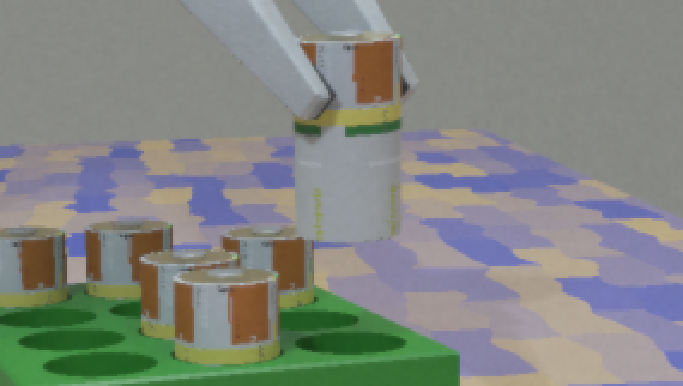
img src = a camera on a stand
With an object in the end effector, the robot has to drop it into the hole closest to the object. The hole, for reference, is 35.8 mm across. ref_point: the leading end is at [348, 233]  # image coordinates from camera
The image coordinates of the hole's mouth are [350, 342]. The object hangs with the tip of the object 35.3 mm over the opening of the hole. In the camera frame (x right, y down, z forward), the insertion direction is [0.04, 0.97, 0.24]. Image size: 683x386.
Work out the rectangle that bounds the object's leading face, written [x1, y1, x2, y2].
[296, 223, 401, 243]
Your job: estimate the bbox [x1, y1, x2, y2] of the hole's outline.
[294, 331, 406, 354]
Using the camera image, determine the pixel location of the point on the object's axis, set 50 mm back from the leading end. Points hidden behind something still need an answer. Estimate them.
[346, 72]
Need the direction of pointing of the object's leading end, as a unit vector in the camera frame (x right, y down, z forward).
[0.05, 0.96, 0.29]
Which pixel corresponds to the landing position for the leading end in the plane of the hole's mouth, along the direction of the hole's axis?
[348, 342]
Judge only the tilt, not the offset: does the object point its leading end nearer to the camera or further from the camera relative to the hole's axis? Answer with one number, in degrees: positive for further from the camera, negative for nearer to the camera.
+3
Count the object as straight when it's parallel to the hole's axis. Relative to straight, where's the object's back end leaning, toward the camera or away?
It's leaning toward the camera.
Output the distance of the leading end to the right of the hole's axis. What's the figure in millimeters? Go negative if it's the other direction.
-1
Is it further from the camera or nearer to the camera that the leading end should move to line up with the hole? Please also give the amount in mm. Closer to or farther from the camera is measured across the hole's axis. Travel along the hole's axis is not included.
Can't tell exactly from this view: somewhere between 10 mm nearer and 6 mm further. I'd look again from closer, or from another side.
